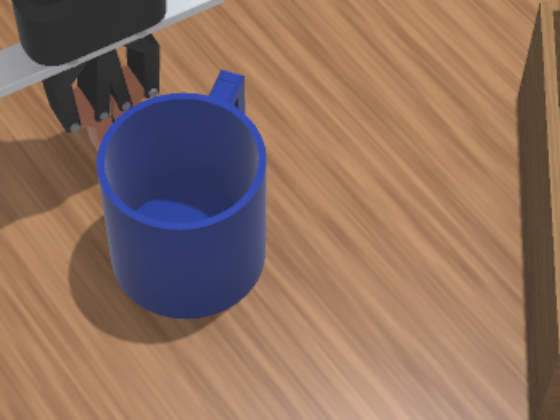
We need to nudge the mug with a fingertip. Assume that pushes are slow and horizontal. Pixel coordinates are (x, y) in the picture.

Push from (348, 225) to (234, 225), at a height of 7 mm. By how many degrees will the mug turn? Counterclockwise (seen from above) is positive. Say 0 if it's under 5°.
0
